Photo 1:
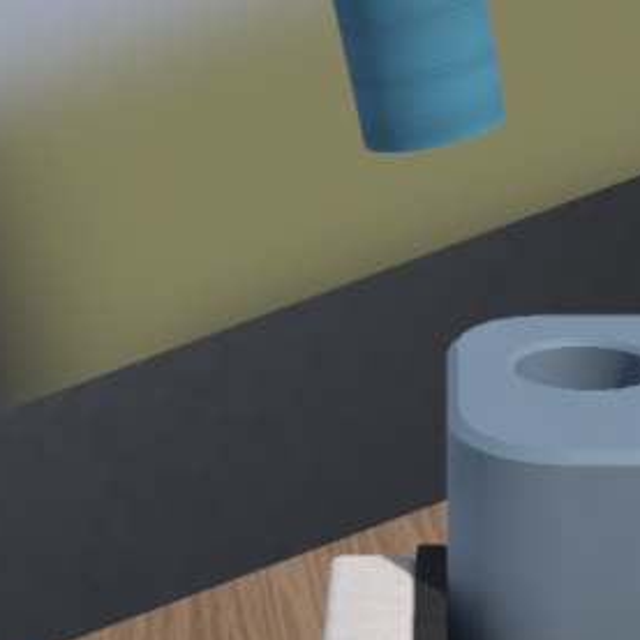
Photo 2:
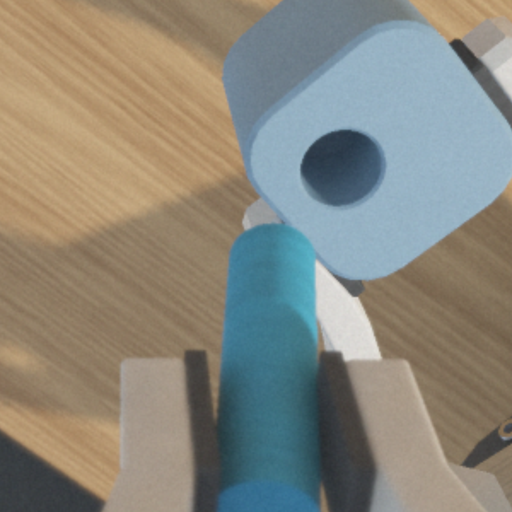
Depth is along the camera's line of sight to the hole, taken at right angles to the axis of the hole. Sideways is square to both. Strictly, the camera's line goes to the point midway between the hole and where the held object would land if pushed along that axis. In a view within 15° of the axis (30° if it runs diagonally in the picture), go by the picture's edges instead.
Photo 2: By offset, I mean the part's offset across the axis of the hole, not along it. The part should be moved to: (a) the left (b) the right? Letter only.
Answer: b
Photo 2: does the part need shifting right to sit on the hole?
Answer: yes
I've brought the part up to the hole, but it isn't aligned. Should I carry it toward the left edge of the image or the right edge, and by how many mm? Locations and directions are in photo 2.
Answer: The right edge, 12 mm
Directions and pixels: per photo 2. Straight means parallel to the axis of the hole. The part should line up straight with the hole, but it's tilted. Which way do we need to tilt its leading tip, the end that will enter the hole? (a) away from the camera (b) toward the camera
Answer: a
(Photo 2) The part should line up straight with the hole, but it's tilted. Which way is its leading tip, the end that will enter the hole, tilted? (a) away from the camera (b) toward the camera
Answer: b
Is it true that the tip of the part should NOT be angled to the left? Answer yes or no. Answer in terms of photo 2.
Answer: no
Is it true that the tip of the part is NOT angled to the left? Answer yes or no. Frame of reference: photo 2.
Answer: yes
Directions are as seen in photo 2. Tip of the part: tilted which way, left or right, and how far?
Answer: 9.9° to the right
